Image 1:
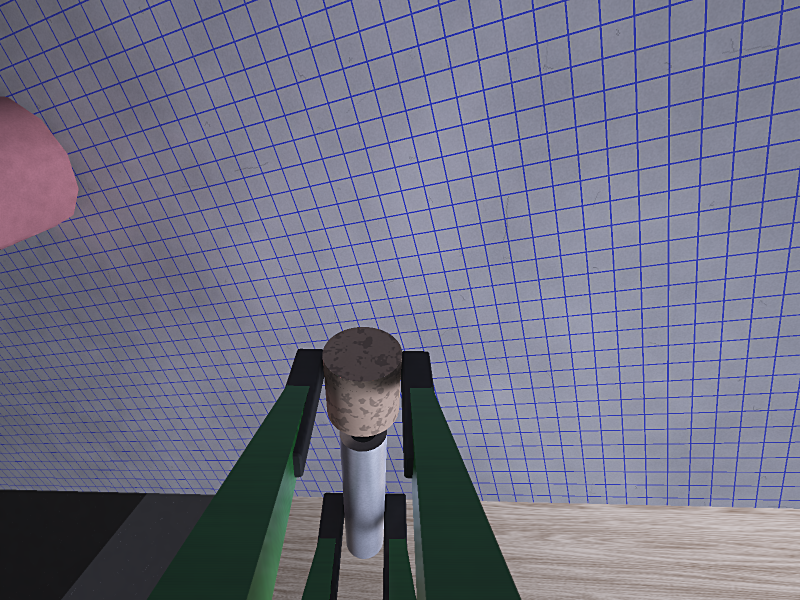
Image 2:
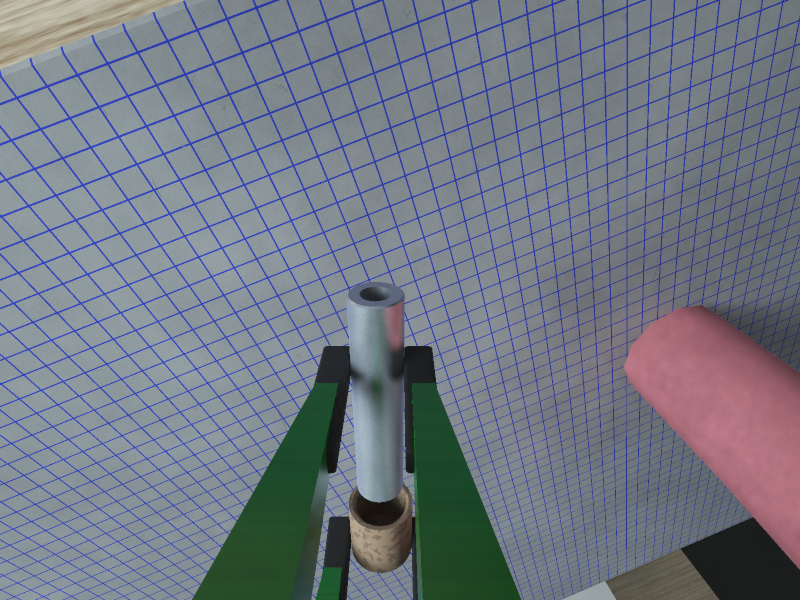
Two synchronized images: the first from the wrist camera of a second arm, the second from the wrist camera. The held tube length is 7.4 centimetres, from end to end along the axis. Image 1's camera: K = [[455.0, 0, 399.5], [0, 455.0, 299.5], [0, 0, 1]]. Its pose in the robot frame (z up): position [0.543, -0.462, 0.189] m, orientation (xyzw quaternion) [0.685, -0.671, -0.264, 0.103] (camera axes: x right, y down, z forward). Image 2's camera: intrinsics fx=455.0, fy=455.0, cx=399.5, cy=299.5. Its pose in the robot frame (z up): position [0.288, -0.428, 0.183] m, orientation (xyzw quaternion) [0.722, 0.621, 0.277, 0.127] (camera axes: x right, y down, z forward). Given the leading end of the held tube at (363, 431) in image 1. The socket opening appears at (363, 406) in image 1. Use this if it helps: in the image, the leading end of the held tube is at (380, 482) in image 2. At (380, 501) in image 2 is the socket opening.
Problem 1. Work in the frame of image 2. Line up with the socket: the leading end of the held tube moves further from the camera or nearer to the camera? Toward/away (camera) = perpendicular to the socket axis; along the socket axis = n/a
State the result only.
Further

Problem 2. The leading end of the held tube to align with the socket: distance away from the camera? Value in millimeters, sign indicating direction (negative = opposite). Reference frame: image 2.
1
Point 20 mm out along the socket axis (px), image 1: (363, 444)
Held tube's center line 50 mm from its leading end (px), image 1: (364, 510)
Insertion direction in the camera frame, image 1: [0.04, -0.80, -0.59]
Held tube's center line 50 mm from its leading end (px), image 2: (377, 366)
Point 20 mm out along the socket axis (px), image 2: (379, 461)
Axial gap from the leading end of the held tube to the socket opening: 11 mm
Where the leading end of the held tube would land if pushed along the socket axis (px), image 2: (380, 503)
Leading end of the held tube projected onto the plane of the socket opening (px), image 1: (363, 409)
